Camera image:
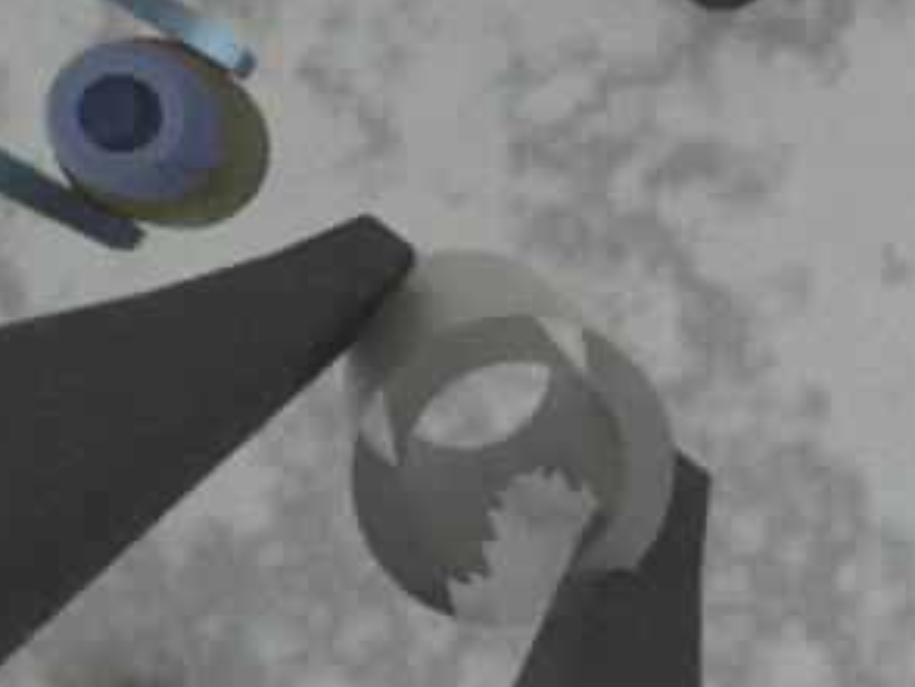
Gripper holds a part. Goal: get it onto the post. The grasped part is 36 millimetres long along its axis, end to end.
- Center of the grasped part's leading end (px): [466, 367]
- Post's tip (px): [119, 113]
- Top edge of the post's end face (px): [119, 51]
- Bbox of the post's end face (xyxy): [53, 51, 185, 175]
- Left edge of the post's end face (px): [52, 112]
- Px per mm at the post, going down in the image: 13.0
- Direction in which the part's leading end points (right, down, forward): [-0.30, -0.13, 0.95]
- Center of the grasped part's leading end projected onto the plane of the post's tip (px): [460, 359]
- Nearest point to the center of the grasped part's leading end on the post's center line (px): [101, 103]
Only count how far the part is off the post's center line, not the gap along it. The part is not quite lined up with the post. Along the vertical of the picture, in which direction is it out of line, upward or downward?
Downward
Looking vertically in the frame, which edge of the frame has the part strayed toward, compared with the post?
The bottom edge
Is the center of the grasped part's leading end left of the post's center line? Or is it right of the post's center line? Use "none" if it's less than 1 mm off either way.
Right
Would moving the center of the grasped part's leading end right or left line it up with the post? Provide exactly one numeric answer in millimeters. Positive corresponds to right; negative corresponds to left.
-26
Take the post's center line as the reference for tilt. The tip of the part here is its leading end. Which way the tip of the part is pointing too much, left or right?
It points too much to the left.
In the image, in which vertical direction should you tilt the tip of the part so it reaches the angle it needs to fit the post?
Down
